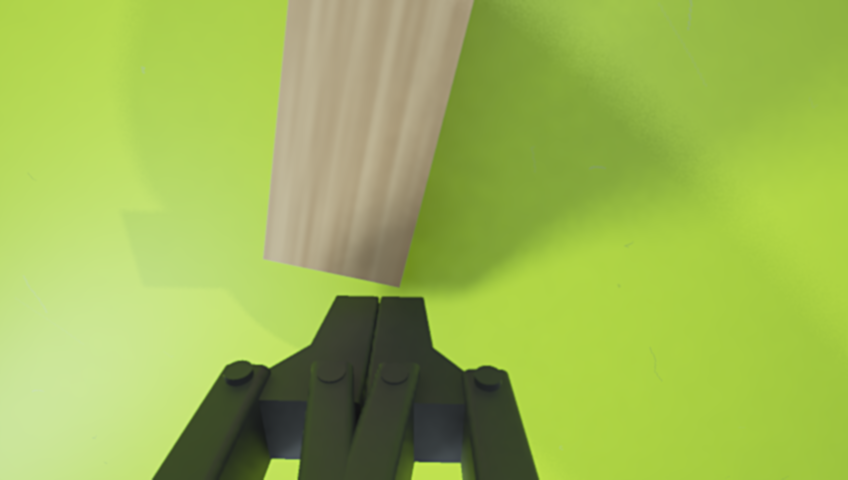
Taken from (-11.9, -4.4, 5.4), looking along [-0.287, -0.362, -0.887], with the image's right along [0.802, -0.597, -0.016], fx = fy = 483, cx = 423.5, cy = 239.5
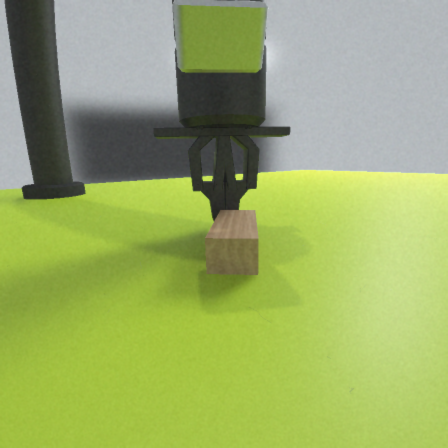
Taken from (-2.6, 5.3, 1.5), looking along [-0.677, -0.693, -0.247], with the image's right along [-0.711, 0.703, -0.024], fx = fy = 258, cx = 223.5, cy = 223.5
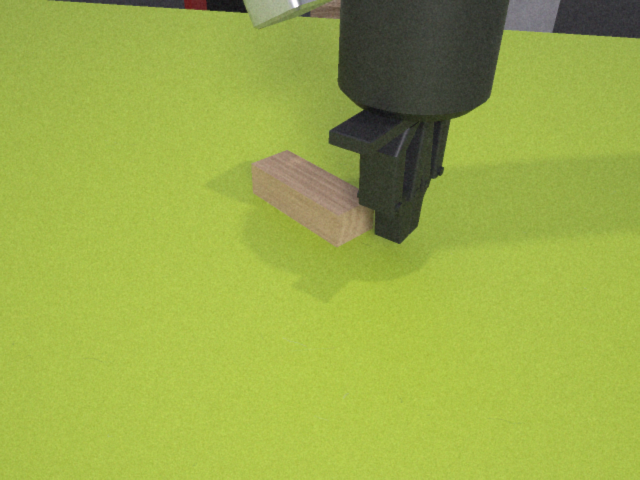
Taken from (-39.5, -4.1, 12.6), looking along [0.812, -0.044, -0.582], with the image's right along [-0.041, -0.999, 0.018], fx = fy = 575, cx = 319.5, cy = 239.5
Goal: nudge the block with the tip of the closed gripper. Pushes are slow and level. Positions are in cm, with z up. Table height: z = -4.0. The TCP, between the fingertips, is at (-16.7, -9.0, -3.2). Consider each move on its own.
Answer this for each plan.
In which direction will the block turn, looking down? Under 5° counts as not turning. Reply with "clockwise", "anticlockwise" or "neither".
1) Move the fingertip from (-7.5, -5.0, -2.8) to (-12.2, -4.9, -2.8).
anticlockwise
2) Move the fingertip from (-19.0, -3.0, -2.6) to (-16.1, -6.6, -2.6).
anticlockwise
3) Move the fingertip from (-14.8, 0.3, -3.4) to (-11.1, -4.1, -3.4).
clockwise
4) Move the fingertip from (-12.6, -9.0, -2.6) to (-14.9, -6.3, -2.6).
clockwise
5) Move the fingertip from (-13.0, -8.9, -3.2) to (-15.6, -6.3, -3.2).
clockwise
